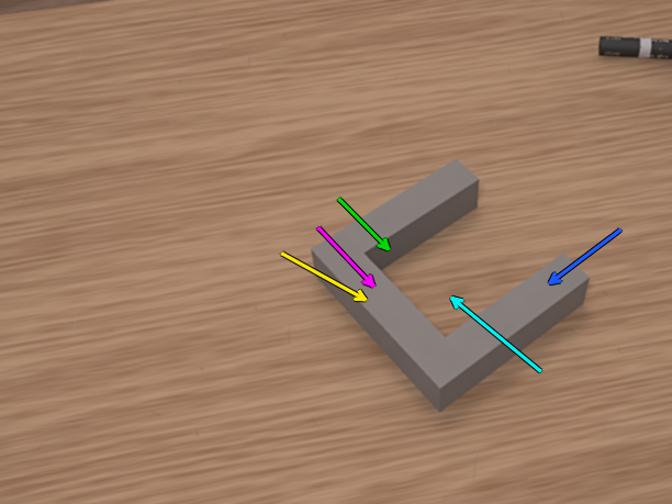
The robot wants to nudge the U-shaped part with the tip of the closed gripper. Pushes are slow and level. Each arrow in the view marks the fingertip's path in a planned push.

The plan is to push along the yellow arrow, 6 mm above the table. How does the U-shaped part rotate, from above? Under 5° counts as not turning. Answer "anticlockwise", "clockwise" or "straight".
anticlockwise
